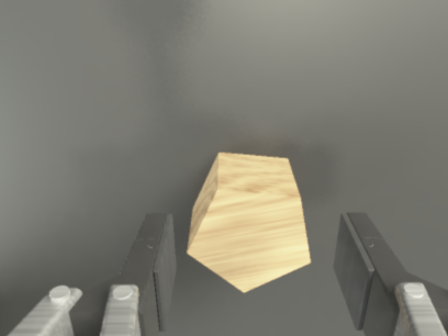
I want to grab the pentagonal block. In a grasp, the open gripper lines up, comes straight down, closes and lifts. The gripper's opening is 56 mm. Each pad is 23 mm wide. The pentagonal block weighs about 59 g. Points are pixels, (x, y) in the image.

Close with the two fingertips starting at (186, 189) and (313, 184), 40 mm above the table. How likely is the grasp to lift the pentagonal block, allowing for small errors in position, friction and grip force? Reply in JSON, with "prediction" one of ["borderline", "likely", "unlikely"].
{"prediction": "borderline"}
